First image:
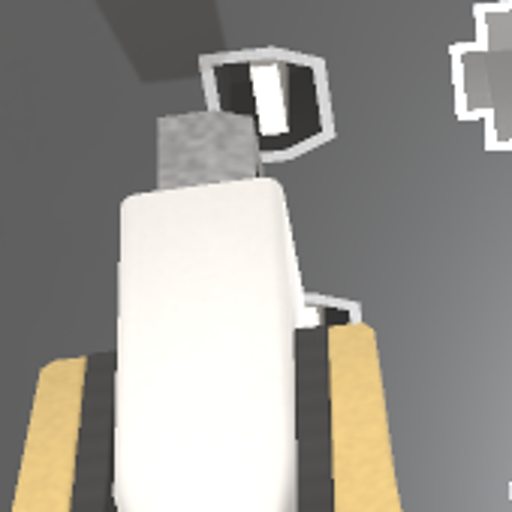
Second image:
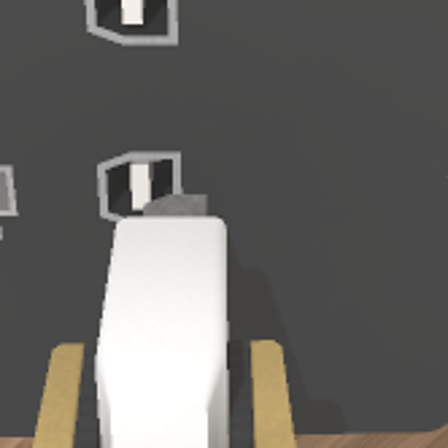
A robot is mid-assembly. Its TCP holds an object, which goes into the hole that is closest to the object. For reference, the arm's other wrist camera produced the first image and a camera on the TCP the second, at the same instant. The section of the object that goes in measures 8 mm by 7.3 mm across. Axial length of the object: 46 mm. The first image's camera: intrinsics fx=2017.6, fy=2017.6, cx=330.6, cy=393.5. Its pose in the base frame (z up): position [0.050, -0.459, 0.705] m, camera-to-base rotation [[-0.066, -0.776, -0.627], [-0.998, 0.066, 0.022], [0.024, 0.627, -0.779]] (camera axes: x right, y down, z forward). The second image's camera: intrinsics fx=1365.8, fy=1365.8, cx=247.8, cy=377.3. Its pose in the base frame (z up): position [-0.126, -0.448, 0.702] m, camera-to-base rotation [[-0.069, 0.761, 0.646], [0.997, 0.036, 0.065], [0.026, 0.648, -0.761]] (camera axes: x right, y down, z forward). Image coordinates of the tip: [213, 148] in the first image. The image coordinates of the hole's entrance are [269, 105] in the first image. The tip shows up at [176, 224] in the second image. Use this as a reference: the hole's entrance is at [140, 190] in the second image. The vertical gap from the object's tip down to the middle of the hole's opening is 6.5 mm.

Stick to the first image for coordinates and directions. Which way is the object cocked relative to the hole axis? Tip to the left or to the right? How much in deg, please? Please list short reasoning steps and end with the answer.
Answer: Tip at [213, 148]
30 mm back along its center line: [218, 426]
If it were straight, that would be at [203, 383]
The difference has a component of 15.5 px to the right
At about 14.6 px/mm, that's 15.5 / 14.6 = 1.1 mm
Its tail end leans asin(1.1 / 30) = 2° that way, so its tip points to the left
Final answer: 2° left
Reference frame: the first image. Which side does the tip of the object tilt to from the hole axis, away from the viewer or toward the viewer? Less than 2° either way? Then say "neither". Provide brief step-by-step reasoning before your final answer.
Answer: Tip at [213, 148]
30 mm back along its center line: [218, 426]
If it were straight, that would be at [203, 383]
The difference has a component of 45.5 px away from the viewer
At about 11.3 px/mm, that's 45.5 / 11.3 = 4.0 mm
Its tail end leans asin(4.0 / 30) = 8° that way, so its tip points toward the viewer
Final answer: toward
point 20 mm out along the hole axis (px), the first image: [269, 244]
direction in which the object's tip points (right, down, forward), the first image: [-0.05, -0.73, 0.69]
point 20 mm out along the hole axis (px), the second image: [133, 289]
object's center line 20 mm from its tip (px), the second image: [170, 308]
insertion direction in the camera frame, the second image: [-0.03, -0.65, 0.76]
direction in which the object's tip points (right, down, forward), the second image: [-0.01, -0.54, 0.84]
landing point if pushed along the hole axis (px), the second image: [176, 194]
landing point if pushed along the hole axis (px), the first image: [214, 106]
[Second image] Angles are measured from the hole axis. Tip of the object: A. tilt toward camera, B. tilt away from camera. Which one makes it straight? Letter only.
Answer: A
